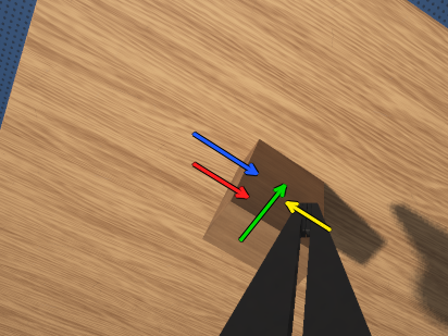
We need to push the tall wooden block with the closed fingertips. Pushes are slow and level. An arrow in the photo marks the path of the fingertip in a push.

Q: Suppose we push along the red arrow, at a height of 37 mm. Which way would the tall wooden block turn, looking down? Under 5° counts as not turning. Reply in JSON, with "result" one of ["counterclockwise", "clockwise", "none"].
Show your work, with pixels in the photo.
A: The push goes from (194, 164) to (246, 196).
In the photo, it goes mostly right.
The center of mass is at (274, 205). Projected to the push's height, it's at (275, 198).
The push's line passes below the center of mass.
Pushing right, below the center of mass, turns it counterclockwise.
Answer: {"result": "counterclockwise"}
